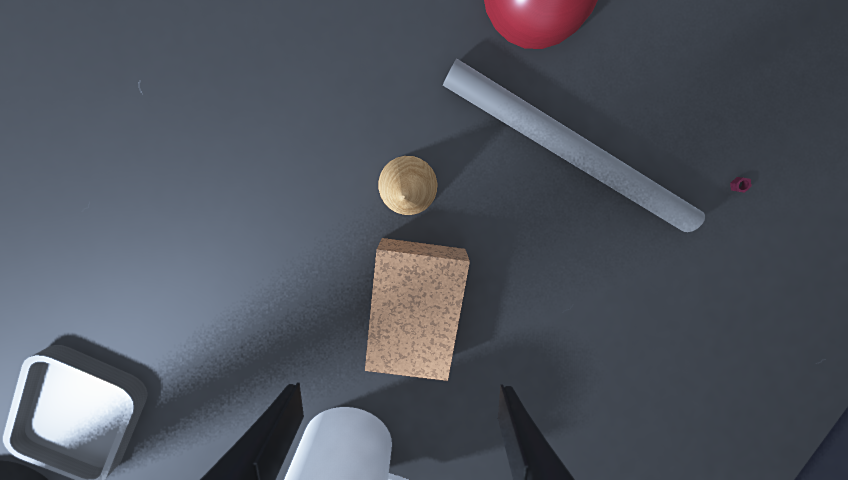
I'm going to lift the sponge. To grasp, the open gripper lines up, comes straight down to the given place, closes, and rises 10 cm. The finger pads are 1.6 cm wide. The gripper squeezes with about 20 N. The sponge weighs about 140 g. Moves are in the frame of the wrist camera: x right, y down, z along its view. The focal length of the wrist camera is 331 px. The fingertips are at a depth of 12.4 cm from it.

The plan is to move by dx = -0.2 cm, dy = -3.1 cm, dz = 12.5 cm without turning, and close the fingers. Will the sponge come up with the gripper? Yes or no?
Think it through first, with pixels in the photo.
Open fingertips: (360, 278) and (458, 278)
Their height above the table: 0.9 cm
Way in: a finger hits the sponge at (462, 278).
Answer: No

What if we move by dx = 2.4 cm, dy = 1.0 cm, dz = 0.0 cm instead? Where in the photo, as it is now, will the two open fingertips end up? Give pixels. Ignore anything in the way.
(366, 425) and (563, 427)

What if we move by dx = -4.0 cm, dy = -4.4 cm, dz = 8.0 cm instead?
(285, 265) and (405, 266)

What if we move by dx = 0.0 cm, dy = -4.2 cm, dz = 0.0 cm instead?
(302, 287) and (498, 288)

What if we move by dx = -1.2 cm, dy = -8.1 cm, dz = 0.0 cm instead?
(269, 184) and (466, 184)

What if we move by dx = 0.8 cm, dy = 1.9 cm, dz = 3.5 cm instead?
(346, 403) and (500, 405)

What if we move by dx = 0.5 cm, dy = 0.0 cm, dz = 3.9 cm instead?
(341, 361) and (490, 362)

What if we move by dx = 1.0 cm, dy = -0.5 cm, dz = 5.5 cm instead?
(357, 340) and (493, 341)
